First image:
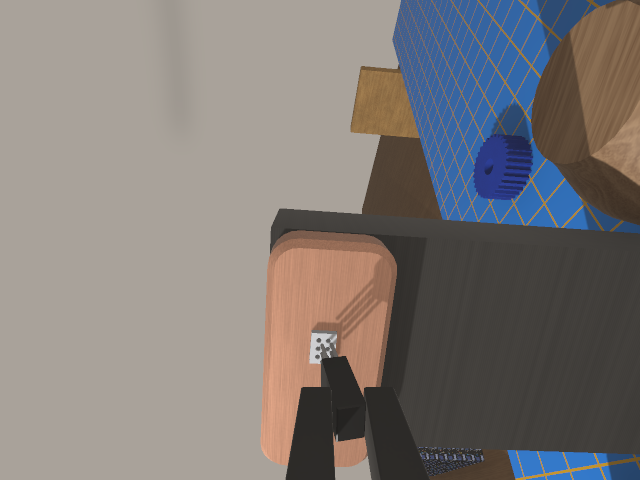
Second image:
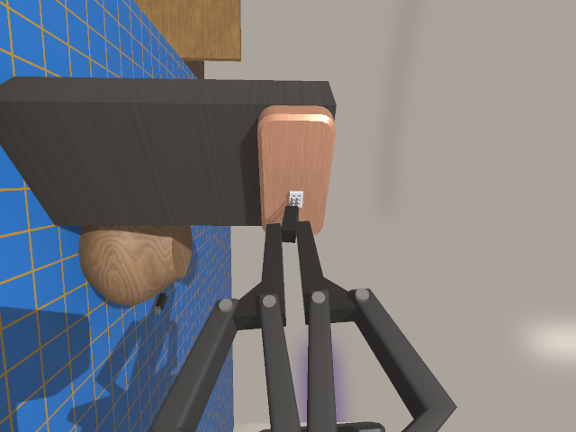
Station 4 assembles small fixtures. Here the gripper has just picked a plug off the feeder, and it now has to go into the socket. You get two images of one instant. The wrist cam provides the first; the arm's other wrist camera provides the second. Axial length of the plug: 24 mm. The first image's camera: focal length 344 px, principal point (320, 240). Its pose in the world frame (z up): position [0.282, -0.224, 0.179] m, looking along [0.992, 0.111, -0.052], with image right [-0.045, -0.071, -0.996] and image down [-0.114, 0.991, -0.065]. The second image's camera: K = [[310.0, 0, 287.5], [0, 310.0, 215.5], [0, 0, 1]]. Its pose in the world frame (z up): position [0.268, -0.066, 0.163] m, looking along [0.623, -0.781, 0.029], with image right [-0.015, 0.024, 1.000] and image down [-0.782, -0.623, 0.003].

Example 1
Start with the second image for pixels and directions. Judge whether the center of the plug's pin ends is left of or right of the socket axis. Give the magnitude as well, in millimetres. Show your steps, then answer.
Tip at (294, 202), socket at (296, 200)
Gap along the axis ≈ 1.8 mm
Pushed straight in, it lands at (294, 200)
Its miss has a component of 1.7 px left
Scale that way ≈ 1.97 px/mm
Offset = 1.7 / 1.97 = 0.9 mm
So: 0.9 mm left

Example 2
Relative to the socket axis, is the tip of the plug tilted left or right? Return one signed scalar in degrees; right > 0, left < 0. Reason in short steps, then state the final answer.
Tip at (294, 202)
20 mm back along its center line: (289, 230)
If it were straight, that would be at (296, 230)
The difference has a component of 6.8 px left
At about 2.19 px/mm, that's 6.8 / 2.19 = 3.1 mm
Its back end leans asin(3.1 / 20) = 9° that way, so its tip points right
So: 9

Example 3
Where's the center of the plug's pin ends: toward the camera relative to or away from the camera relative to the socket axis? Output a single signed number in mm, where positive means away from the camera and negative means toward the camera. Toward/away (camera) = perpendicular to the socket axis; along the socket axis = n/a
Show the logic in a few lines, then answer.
The second image: tip at (294, 202), socket at (296, 200)
The first image: tip at (326, 352), socket at (323, 348)
Let g be the gap along the axis, d the offset away from the second image's camera, and s the offset to the right in the second image
s ≈ -0.9 mm
In the second image it looks 1.1 mm out along the axis: 0.64 g + 0.77 d = 1.1
In the first image it looks 1.1 mm out along the axis: 0.55 g - 0.84 d - 0.05 s = 1.1
Solving: g = 1.8 mm, d = -0.1 mm
So: -0.1

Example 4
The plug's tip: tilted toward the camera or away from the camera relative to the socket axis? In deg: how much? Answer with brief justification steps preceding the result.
Tip at (294, 202)
20 mm back along its center line: (289, 230)
If it were straight, that would be at (296, 230)
The difference has a component of 0.8 px toward the camera
At about 1.55 px/mm, that's 0.8 / 1.55 = 0.5 mm
Its back end leans asin(0.5 / 20) = 1° that way, so its tip points away from the camera
So: 1 degree away
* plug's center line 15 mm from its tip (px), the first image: (340, 392)
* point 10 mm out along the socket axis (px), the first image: (324, 372)
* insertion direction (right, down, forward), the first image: [-0.03, -0.27, 0.96]
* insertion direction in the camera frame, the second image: [-0.02, -0.68, 0.74]
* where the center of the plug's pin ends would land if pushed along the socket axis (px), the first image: (326, 349)
